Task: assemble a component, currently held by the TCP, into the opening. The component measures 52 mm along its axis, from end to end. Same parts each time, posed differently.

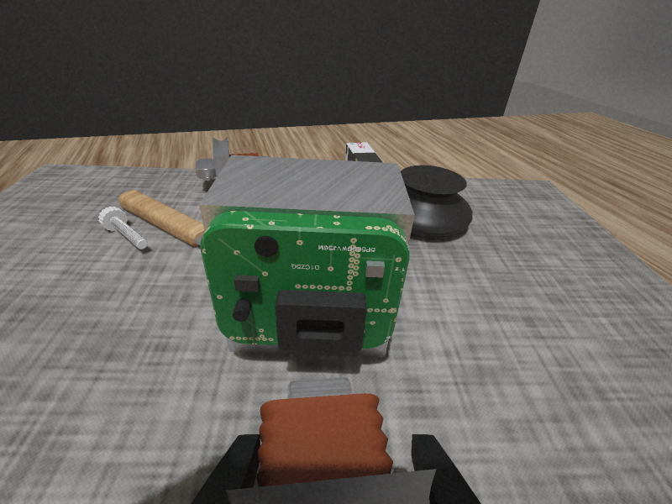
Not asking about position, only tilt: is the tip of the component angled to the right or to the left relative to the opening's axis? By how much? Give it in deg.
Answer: left, 7.2°
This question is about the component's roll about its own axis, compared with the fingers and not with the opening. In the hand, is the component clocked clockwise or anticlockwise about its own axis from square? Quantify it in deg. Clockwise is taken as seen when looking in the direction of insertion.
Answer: clockwise, 4.2°
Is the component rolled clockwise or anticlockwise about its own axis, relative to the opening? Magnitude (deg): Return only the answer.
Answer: clockwise, 1.2°
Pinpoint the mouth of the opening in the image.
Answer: (320, 329)

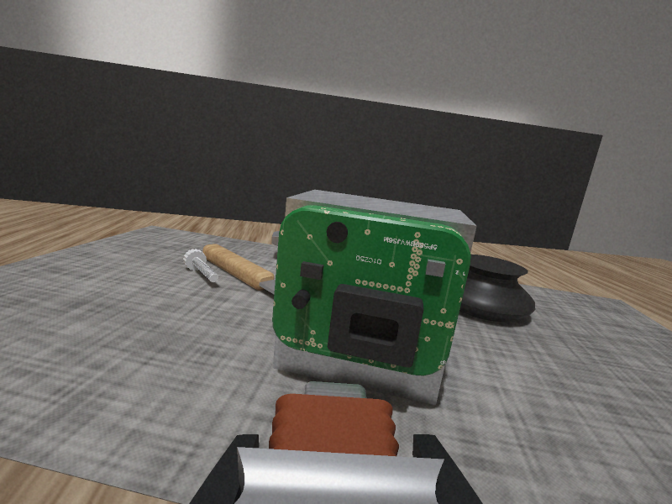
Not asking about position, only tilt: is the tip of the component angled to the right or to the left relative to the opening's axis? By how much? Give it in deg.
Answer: left, 13.6°
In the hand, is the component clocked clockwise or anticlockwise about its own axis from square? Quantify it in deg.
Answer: clockwise, 5.3°
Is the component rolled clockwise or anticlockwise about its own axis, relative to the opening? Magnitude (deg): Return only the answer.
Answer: anticlockwise, 0.3°
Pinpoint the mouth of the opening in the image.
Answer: (373, 329)

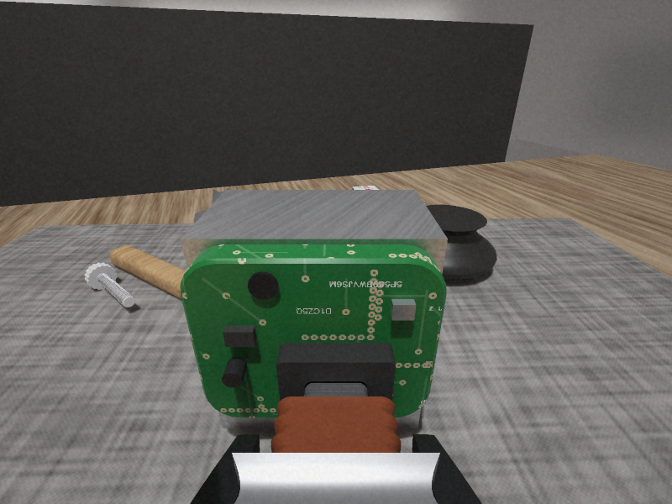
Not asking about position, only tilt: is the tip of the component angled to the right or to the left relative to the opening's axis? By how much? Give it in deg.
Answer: 0.0°
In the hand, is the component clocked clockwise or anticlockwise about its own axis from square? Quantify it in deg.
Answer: 0.0°
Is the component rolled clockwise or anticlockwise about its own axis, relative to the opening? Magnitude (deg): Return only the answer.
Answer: 0.0°
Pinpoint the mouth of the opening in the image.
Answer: (335, 394)
